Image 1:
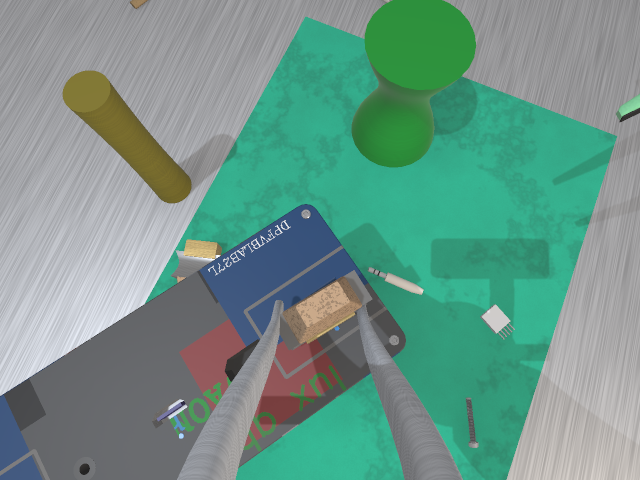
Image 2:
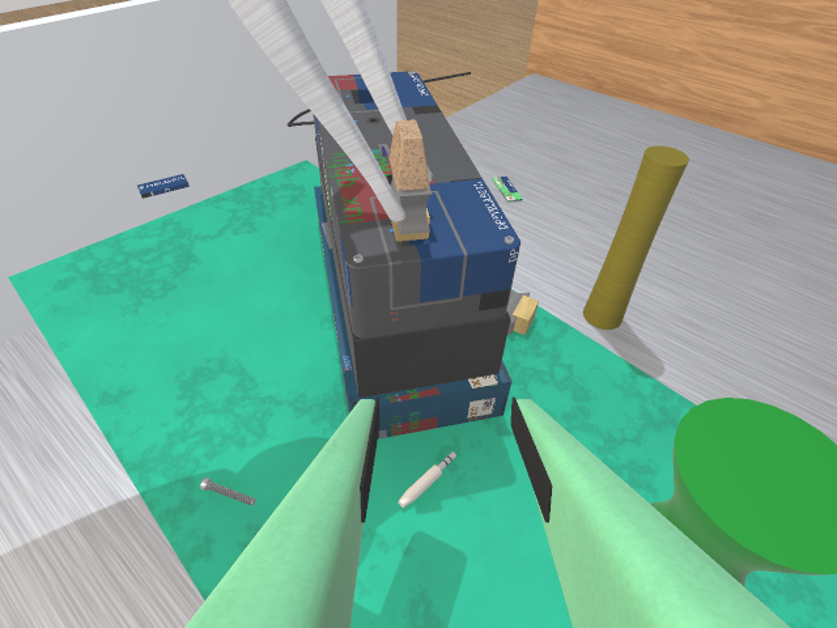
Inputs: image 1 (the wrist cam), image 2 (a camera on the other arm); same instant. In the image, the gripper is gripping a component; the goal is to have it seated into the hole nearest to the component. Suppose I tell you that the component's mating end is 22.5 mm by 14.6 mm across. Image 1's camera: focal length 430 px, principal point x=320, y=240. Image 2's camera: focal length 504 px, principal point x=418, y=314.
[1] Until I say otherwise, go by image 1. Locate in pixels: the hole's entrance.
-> x=322, y=307

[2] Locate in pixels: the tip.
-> x=322, y=315

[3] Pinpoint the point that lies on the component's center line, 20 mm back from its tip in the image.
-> x=322, y=311

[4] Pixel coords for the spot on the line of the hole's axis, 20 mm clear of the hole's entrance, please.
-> x=322, y=302

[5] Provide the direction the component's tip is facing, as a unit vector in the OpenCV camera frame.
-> [0.00, 0.25, 0.97]

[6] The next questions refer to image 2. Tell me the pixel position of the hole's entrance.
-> x=414, y=228

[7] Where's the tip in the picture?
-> x=408, y=226

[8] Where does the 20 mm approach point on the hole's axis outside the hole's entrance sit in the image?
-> x=415, y=189

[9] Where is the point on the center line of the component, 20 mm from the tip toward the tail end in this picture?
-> x=408, y=187

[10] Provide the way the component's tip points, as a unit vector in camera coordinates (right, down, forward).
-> [-0.02, 0.70, 0.71]

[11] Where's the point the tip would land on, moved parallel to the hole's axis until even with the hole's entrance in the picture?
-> x=408, y=226

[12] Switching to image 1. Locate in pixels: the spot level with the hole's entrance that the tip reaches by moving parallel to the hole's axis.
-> x=322, y=315

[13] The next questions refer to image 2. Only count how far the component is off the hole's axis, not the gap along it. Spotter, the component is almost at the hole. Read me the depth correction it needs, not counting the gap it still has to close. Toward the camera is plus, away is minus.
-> +1.5 mm

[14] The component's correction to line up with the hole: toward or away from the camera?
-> Toward

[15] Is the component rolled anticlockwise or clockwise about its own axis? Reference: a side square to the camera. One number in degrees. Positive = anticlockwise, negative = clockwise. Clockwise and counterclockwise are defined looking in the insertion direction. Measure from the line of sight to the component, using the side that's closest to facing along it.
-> 9

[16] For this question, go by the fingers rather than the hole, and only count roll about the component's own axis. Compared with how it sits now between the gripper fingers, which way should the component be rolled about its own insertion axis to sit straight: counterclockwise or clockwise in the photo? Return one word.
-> clockwise

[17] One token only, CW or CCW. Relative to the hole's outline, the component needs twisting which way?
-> CCW
